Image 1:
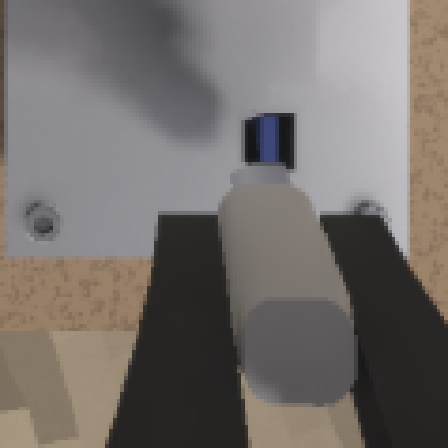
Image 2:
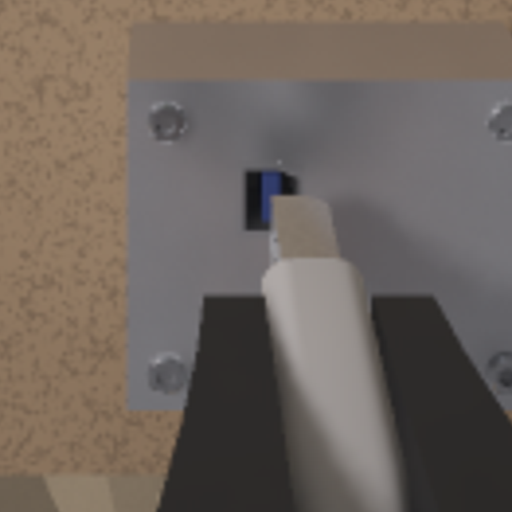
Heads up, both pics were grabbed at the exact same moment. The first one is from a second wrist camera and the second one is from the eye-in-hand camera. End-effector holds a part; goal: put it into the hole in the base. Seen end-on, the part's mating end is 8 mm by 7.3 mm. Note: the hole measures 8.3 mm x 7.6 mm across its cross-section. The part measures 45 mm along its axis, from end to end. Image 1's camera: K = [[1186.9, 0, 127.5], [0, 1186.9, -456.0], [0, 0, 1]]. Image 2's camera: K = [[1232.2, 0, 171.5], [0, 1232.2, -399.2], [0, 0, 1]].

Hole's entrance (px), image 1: (269, 141)
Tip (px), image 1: (257, 196)
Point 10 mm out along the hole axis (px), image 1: (278, 178)
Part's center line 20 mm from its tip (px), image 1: (272, 253)
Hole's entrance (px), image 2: (271, 199)
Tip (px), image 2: (299, 221)
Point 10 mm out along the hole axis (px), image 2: (277, 238)
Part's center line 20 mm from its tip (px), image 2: (320, 346)
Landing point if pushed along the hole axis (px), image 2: (291, 183)
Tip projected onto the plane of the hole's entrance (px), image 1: (249, 157)
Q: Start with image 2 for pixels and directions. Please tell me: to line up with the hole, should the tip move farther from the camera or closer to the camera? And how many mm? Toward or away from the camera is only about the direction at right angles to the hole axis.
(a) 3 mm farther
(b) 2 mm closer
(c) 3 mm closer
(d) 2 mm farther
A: d
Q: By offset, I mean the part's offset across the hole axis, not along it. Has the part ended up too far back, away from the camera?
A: No
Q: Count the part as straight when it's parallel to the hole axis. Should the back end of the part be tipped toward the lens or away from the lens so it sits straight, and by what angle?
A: Toward the lens, 12°
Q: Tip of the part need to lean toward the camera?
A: No
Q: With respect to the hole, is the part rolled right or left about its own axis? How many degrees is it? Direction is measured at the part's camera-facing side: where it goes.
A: 0°
